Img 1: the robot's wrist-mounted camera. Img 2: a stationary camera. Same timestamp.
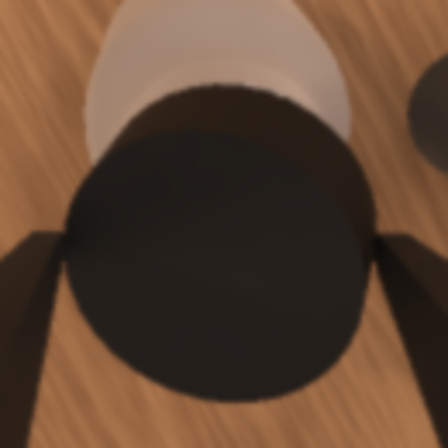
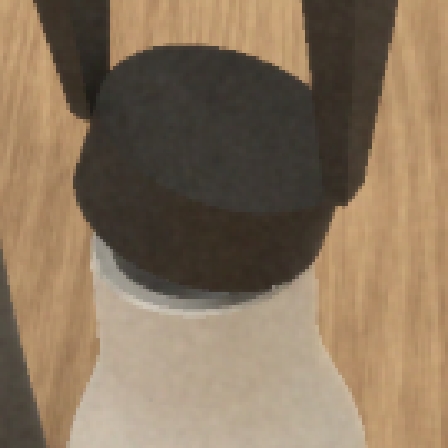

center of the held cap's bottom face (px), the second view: [199, 205]
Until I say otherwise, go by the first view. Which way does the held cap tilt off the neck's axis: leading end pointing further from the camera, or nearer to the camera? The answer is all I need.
nearer
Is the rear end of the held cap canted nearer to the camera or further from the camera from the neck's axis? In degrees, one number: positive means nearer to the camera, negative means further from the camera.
-7
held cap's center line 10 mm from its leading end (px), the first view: [217, 251]
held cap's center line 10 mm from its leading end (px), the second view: [217, 153]
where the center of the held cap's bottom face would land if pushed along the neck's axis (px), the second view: [201, 236]
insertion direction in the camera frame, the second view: [-0.01, 0.82, 0.57]
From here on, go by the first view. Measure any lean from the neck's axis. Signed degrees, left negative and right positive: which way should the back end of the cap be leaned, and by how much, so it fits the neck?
+17°
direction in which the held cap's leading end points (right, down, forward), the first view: [0.30, -0.34, 0.89]
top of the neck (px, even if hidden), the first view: [229, 199]
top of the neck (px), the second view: [202, 237]
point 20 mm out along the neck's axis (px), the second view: [195, 131]
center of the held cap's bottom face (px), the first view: [234, 214]
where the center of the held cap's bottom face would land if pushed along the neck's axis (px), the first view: [231, 200]
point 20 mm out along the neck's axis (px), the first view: [237, 250]
